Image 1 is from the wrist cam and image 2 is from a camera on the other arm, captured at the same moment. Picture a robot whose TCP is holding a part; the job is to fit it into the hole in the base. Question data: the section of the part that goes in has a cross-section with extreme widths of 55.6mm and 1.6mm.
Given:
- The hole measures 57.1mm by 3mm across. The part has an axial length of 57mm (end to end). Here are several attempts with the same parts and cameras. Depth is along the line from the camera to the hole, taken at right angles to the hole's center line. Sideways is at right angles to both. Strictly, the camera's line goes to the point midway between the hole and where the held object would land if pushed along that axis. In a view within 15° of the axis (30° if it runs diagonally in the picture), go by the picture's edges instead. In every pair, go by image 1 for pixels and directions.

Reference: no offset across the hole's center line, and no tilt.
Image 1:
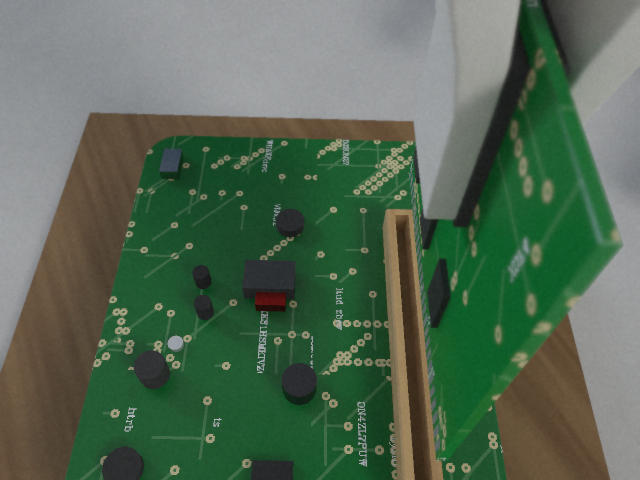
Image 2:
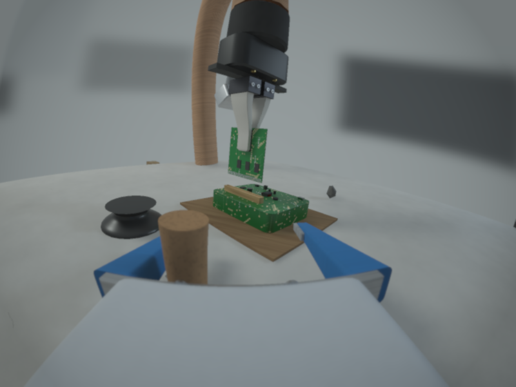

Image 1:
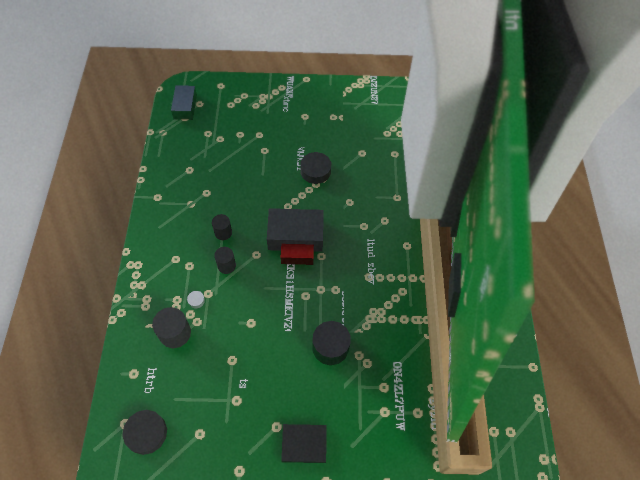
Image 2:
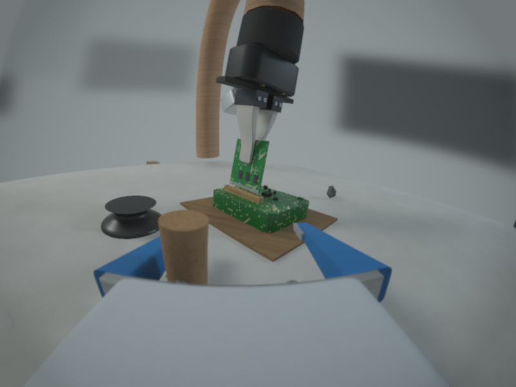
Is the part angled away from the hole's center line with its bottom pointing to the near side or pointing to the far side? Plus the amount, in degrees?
far side, 4°
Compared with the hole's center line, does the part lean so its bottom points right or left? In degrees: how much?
right, 7°
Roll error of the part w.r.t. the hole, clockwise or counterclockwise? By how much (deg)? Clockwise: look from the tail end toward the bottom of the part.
clockwise, 7°
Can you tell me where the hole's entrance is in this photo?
(452, 287)
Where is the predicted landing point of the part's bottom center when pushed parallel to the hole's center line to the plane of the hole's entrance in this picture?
(452, 284)
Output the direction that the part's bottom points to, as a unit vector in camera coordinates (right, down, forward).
[0.11, 0.48, 0.87]

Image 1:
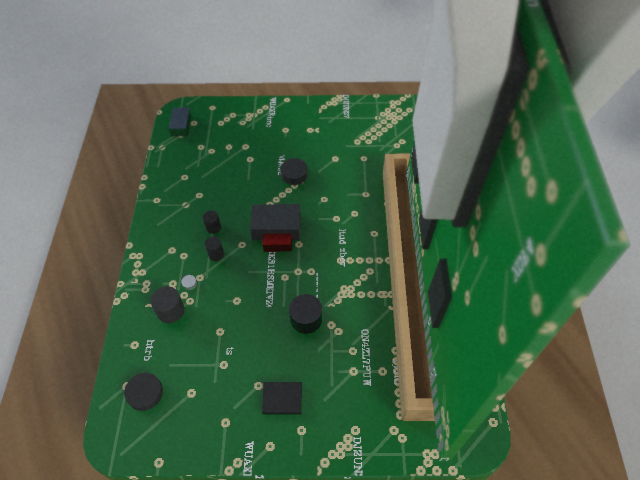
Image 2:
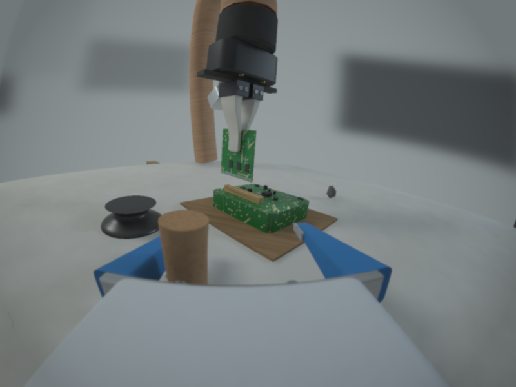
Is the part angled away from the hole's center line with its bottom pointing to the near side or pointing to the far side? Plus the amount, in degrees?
near side, 1°
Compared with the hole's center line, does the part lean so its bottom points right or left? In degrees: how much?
left, 2°
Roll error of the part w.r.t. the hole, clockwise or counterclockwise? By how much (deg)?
0°
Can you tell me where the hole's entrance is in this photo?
(410, 262)
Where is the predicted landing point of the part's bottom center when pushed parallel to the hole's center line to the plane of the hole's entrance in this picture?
(415, 326)
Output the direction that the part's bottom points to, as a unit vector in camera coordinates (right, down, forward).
[-0.02, 0.57, 0.82]

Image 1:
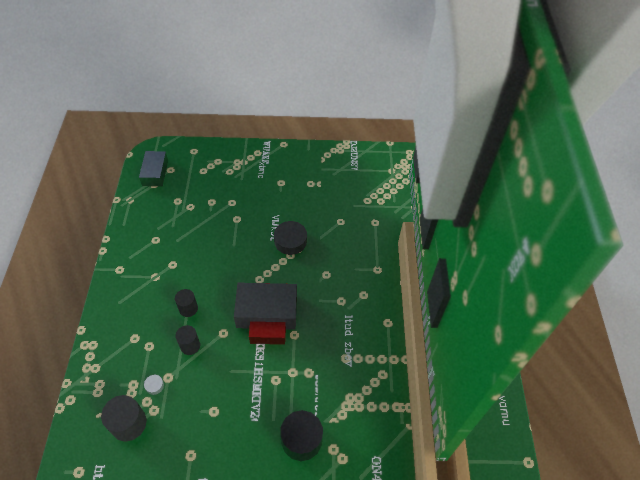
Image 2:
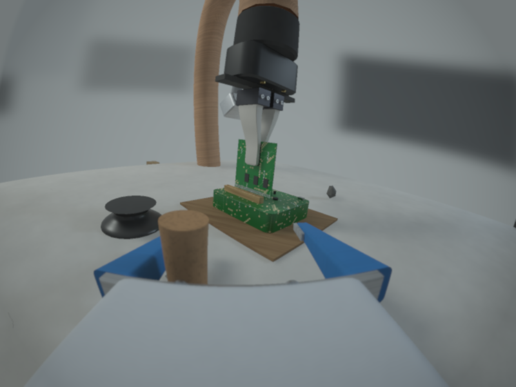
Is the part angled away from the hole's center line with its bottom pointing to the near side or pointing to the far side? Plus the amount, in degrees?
0°
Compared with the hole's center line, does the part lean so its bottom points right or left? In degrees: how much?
0°
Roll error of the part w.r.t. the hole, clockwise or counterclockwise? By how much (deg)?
0°
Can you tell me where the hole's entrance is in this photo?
(436, 372)
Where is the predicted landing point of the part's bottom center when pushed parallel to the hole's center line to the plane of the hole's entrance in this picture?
(423, 298)
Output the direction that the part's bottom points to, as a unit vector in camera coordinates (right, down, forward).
[-0.02, 0.57, 0.82]

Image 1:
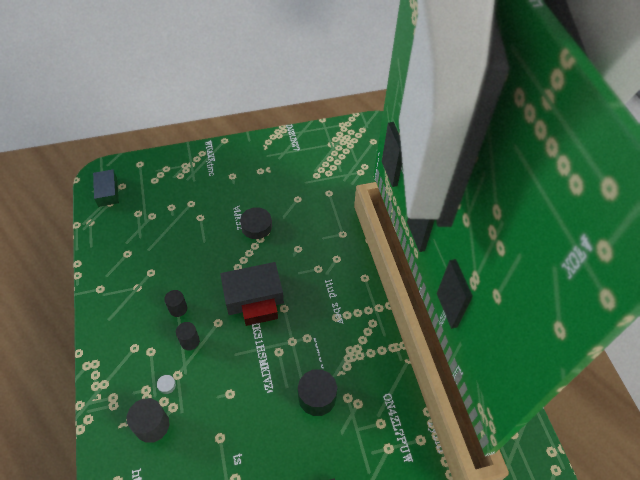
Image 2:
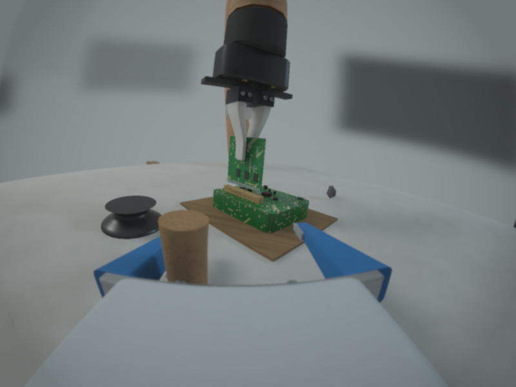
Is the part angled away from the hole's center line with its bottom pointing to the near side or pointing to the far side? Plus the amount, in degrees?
0°
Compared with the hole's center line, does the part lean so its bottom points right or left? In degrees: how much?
left, 1°
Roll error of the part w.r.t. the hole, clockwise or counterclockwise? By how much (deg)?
0°
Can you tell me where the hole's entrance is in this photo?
(421, 306)
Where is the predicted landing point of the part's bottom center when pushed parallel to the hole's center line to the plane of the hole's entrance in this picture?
(420, 306)
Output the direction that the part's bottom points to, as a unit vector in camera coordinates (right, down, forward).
[-0.02, 0.57, 0.82]

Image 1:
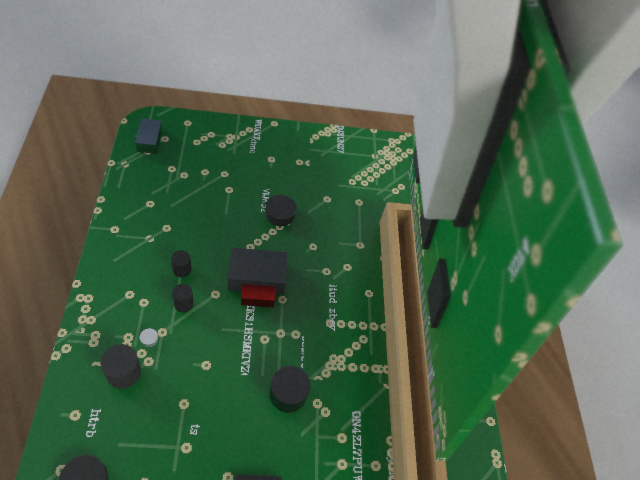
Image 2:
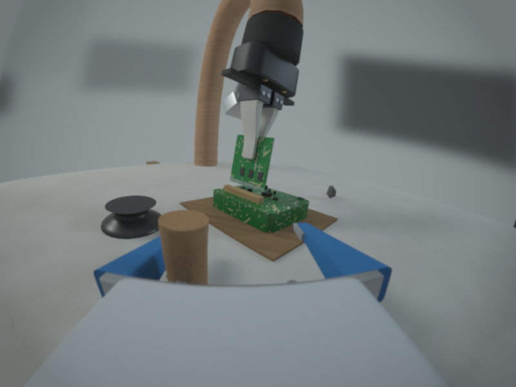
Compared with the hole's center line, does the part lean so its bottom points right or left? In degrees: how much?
right, 6°
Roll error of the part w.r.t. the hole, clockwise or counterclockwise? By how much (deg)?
0°
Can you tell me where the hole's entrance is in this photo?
(414, 336)
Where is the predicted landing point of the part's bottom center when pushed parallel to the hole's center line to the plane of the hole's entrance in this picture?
(414, 312)
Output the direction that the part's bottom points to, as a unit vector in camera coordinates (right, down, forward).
[-0.02, 0.57, 0.82]
